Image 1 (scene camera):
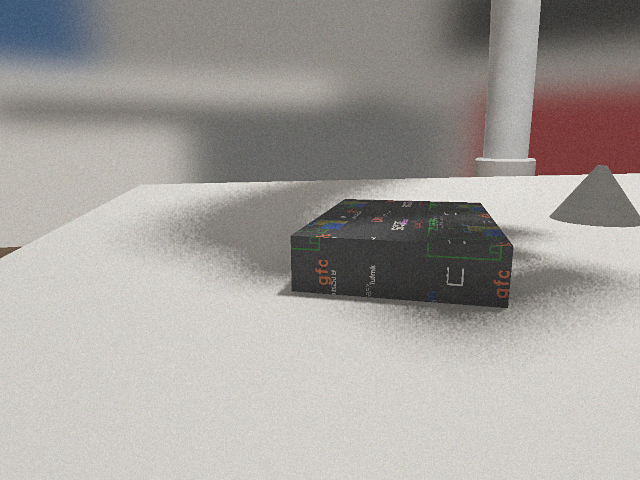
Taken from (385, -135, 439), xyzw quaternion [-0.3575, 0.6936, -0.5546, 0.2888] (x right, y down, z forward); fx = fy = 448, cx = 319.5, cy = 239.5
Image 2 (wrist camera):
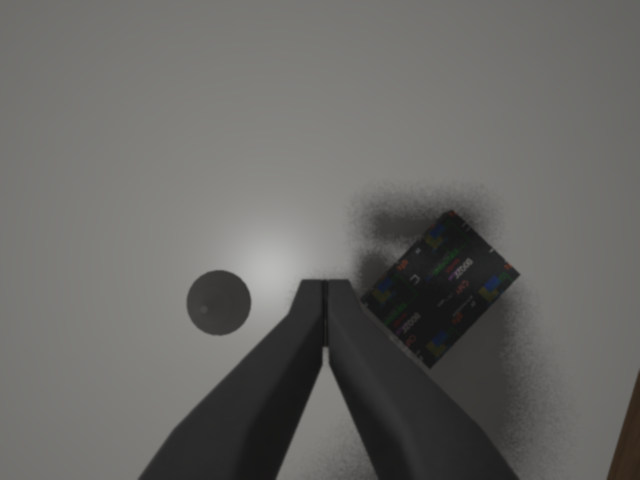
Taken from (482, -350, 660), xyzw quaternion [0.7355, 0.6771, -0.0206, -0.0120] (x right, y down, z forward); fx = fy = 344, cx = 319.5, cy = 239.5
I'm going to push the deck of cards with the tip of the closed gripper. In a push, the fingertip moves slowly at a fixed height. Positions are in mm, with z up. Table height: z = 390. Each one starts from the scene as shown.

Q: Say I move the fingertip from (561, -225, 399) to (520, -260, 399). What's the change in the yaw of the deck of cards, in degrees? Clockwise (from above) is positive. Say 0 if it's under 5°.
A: 0

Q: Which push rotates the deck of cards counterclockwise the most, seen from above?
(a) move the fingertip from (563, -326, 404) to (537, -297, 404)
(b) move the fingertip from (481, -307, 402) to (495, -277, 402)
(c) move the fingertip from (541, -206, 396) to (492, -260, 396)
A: (c)
